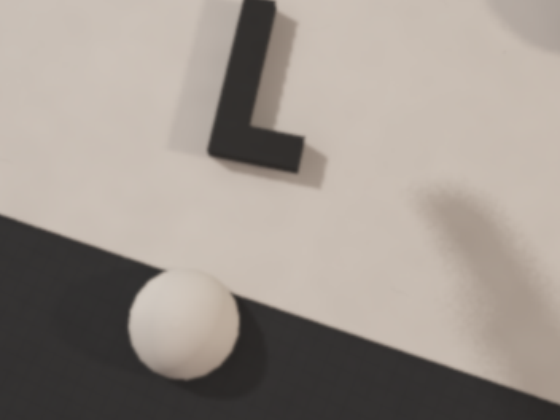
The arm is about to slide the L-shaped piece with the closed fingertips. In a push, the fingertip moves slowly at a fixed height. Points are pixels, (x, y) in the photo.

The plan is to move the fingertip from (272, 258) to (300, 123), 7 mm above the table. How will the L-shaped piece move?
It slides, and turns counterclockwise by about 25° (seen from above).
